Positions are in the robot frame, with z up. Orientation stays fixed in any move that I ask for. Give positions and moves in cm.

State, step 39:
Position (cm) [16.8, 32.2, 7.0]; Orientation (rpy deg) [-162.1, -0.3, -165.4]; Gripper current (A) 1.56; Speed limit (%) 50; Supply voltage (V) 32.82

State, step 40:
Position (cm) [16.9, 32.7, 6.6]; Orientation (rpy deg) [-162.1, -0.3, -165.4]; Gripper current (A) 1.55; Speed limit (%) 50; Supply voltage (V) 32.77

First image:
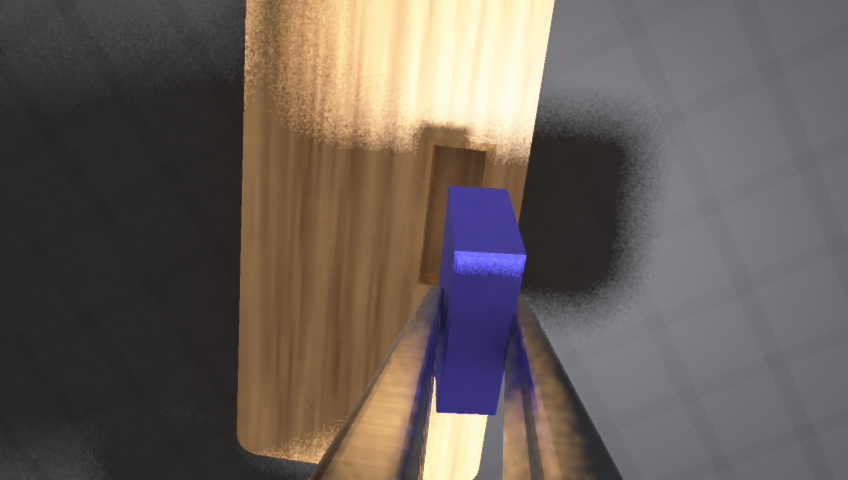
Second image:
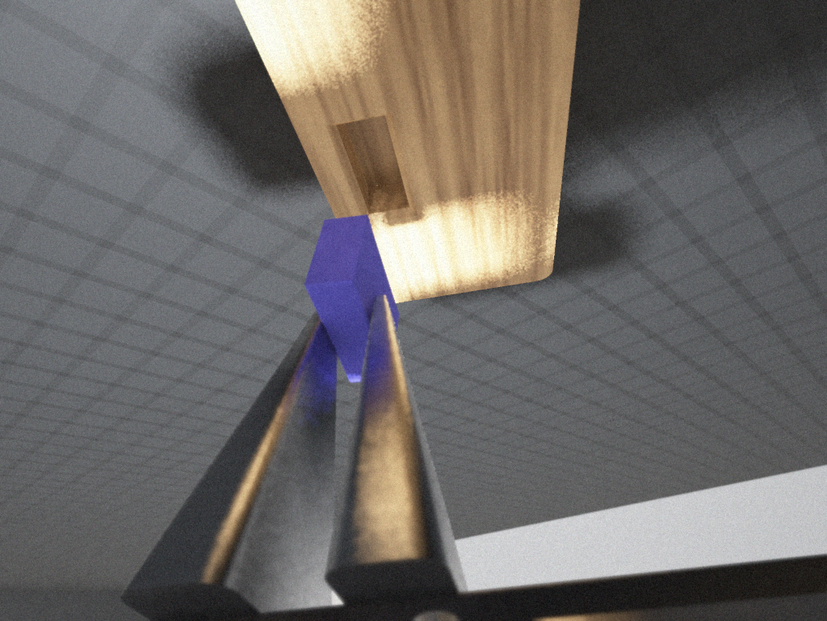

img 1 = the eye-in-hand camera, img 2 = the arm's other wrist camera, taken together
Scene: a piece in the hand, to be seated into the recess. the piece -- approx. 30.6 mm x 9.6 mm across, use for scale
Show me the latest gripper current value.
1.55 A
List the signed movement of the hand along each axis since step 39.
[0.1, 0.5, -0.4]
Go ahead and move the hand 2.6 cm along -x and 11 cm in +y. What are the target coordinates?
[14.3, 43.7, 6.6]
